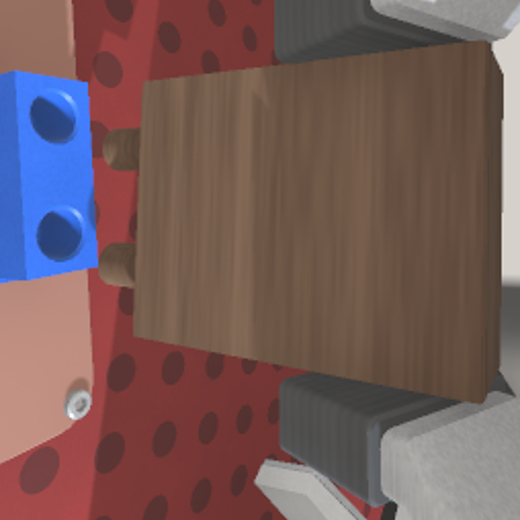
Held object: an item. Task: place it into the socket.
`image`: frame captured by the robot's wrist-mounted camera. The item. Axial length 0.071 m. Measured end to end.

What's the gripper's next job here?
Tilt the item's rear end 3° toward the top of the picture and 3° nearer to the camera, pivoting on its tip. Twist it 4° anticlockwise, as seen from its rear end. Move the item 6.9 mm toward the top of the picture and 7.6 mm nearer to the camera. Then push it straight in.
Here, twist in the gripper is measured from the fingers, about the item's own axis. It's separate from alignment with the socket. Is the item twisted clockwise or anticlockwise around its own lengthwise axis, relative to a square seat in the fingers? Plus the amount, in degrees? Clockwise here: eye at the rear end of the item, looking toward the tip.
0°
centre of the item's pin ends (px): (114, 206)
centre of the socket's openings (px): (59, 175)
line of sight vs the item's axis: 43°
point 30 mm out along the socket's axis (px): (172, 164)
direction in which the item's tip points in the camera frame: [-0.88, -0.01, 0.48]
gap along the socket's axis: 6.2 mm
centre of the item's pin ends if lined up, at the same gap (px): (79, 173)
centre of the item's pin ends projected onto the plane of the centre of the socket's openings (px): (94, 207)
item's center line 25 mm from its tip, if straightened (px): (211, 202)
